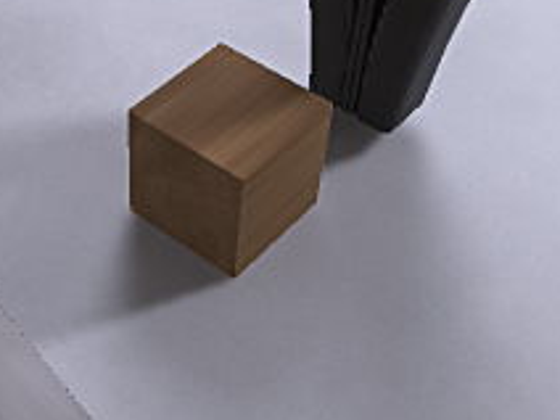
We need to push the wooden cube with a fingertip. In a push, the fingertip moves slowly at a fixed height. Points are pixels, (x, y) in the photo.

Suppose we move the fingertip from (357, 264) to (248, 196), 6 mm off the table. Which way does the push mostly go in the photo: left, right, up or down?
left

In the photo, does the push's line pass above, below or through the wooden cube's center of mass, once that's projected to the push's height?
Through it

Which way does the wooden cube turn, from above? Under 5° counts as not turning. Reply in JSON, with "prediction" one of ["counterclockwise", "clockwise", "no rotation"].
{"prediction": "no rotation"}
